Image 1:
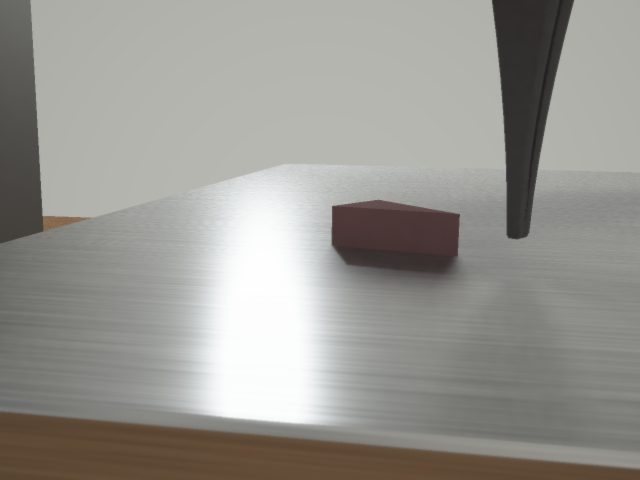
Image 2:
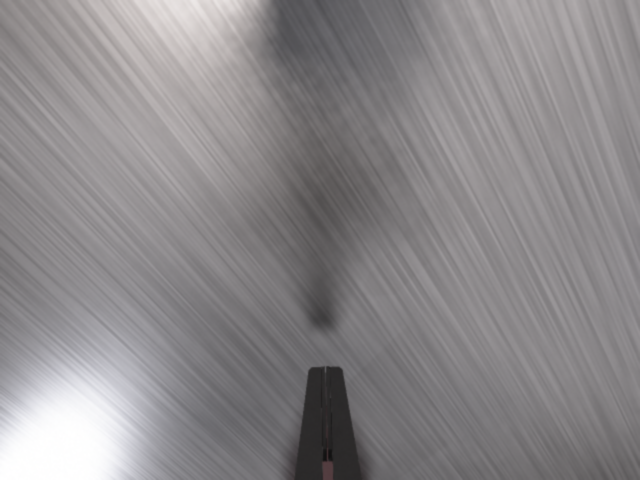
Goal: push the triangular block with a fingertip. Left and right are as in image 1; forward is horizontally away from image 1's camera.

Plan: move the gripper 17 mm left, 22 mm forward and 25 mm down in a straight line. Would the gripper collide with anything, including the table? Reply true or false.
true
